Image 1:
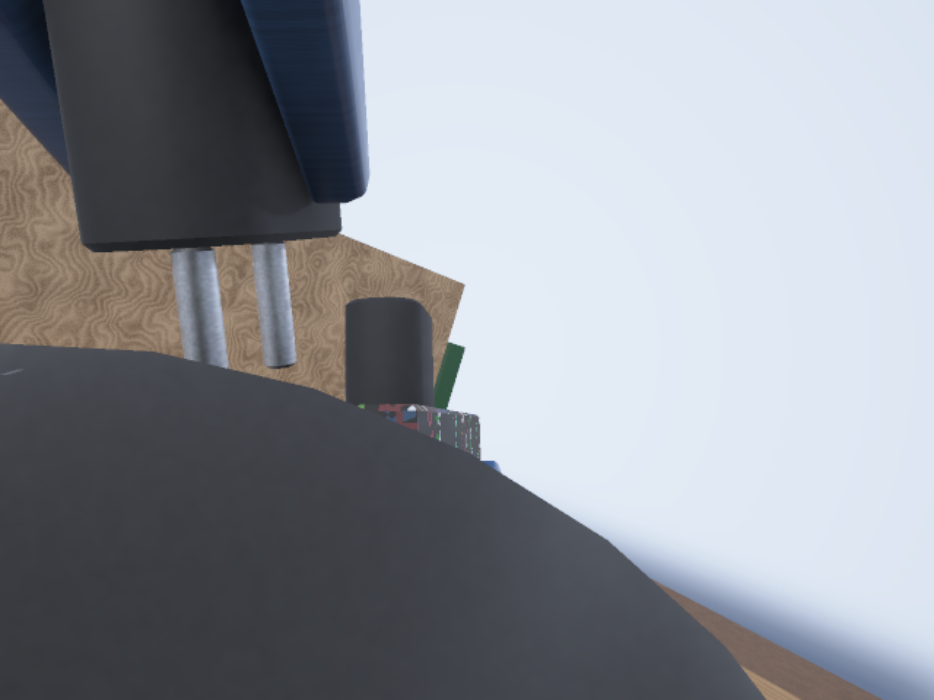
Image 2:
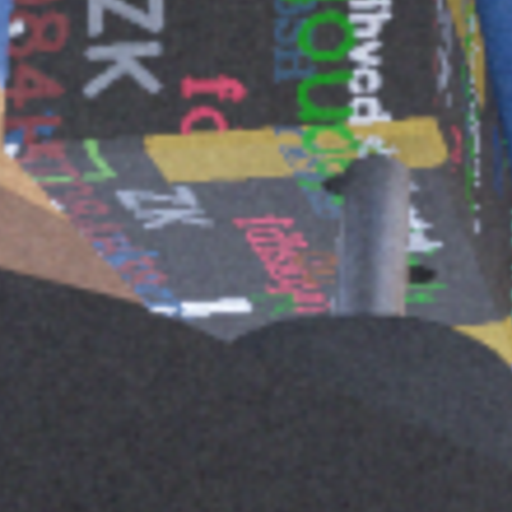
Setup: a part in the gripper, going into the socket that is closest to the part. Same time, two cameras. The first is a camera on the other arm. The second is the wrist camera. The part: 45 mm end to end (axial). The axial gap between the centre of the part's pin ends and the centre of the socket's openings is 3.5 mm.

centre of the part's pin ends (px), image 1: [250, 383]
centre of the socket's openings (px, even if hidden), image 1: [274, 411]
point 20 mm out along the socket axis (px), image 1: [275, 260]
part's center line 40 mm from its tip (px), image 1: [210, 34]
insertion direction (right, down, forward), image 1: [0.03, 0.99, -0.11]
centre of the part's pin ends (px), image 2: [391, 257]
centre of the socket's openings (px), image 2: [382, 233]
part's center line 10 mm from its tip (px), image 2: [384, 382]
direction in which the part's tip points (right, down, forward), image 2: [-0.01, -0.79, 0.62]
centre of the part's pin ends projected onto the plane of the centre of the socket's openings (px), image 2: [391, 209]
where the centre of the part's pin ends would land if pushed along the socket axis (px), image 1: [249, 411]

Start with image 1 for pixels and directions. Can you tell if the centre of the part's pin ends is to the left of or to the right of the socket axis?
left

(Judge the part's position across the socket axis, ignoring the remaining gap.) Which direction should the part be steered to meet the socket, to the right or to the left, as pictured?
It should be steered to the right.

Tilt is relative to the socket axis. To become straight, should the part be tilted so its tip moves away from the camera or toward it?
It should be tilted so its tip moves toward the camera.

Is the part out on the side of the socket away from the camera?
No

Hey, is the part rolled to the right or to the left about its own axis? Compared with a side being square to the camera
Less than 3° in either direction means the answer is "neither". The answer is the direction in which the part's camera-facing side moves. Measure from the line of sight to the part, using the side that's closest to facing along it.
left

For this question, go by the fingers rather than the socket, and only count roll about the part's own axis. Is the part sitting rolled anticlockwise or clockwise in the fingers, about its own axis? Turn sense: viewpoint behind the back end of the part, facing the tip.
clockwise

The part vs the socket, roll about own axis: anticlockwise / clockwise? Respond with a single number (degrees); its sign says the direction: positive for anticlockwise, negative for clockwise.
-4

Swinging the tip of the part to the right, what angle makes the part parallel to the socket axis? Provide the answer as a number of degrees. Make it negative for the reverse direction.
-6
